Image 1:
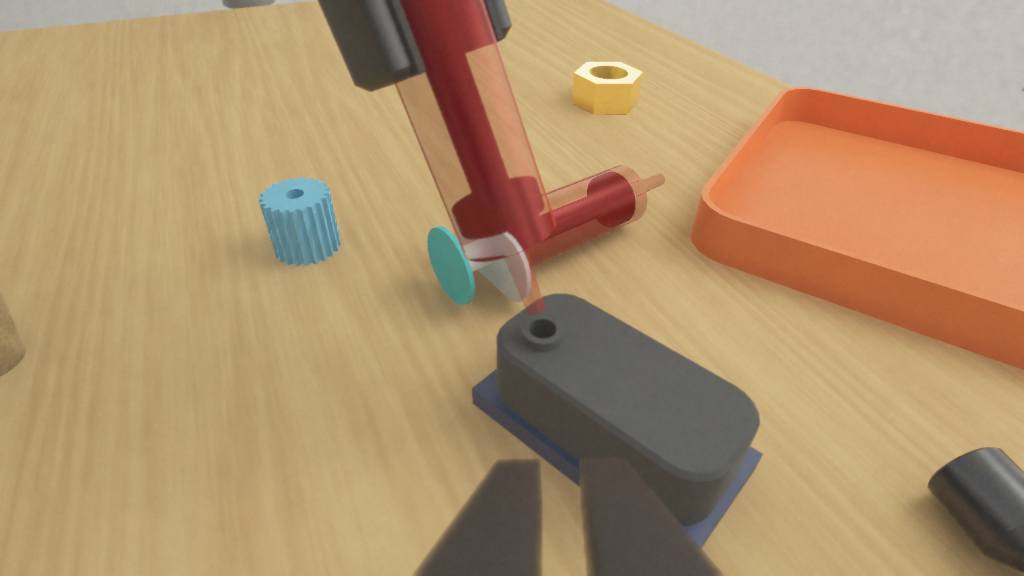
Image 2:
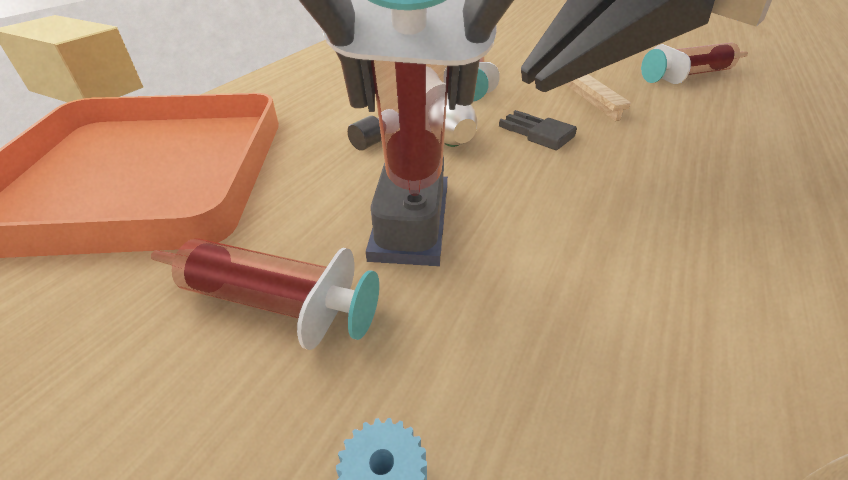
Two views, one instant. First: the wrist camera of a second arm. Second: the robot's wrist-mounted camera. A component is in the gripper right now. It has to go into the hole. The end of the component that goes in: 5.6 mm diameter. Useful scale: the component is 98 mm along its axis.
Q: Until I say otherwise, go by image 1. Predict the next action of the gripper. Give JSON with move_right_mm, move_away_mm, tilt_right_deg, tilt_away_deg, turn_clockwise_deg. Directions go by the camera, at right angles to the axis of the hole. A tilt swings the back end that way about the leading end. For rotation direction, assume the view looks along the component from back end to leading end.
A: {"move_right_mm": 1.9, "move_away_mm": -1.1, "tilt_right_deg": 21, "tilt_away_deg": -14, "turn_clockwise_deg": 0}

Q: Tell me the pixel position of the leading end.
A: [536, 309]

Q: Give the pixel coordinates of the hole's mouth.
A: [542, 328]

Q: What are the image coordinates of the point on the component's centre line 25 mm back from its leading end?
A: [501, 216]

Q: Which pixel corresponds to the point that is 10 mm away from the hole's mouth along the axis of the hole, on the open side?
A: [544, 297]

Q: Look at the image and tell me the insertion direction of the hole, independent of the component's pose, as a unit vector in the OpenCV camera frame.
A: [-0.01, 0.76, 0.65]

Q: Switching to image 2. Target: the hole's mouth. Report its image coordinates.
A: [414, 198]

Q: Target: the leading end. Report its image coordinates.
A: [414, 191]

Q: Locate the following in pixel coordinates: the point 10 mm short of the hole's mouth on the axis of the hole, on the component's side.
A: [414, 178]

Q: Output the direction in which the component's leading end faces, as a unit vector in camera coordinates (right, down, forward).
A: [0.00, 0.41, 0.91]

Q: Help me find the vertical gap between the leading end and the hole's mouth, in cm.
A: 0.50

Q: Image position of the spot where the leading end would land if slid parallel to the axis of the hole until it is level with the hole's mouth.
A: [414, 200]

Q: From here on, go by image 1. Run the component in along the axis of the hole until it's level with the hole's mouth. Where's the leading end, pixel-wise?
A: [535, 325]
